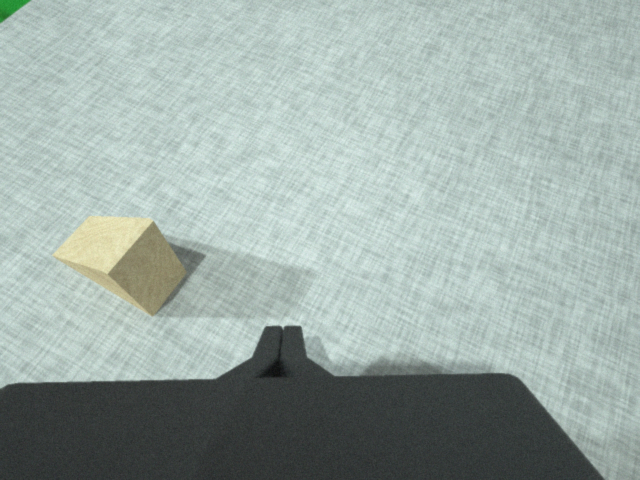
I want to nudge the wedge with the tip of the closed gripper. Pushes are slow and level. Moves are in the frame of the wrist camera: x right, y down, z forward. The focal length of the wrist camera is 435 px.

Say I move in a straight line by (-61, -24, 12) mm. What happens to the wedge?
It slides, and turns clockwise by about 10° (seen from above).

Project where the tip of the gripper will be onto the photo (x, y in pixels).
(121, 271)

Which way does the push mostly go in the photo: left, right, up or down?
left

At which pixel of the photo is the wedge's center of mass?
(121, 258)
